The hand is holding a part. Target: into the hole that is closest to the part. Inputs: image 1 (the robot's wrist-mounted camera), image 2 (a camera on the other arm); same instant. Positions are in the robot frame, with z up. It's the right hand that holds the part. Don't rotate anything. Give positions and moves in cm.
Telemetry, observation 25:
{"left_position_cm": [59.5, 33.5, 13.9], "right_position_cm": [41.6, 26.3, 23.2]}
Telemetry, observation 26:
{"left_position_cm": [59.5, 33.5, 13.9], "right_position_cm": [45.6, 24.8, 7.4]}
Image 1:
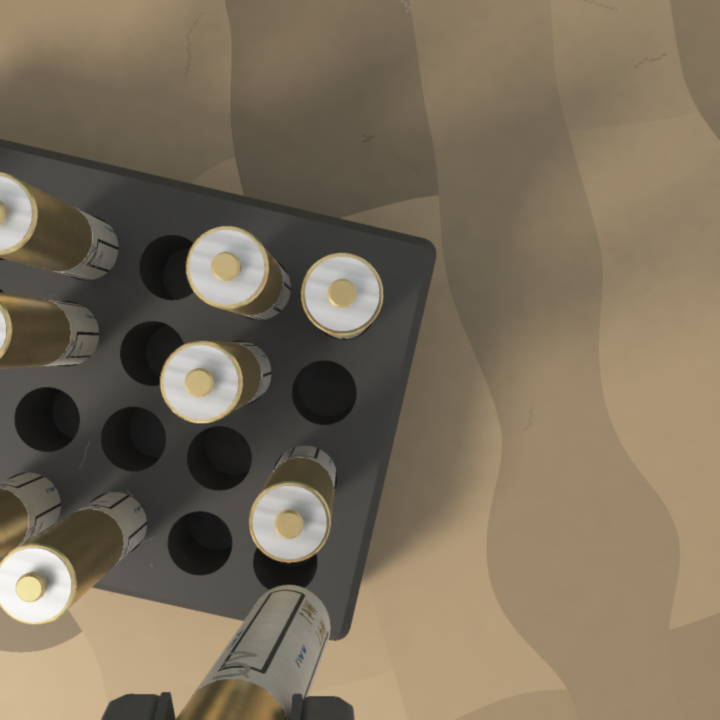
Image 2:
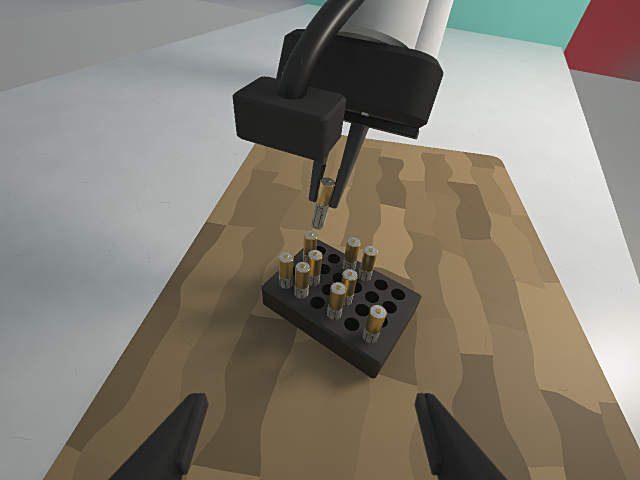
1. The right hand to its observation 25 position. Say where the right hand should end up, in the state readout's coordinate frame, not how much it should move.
[41.6, 26.3, 23.2]
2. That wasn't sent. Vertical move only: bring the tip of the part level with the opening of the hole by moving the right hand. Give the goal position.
[45.6, 24.8, 4.6]
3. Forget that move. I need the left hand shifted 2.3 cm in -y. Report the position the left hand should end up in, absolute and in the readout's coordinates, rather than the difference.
[59.5, 31.2, 13.9]
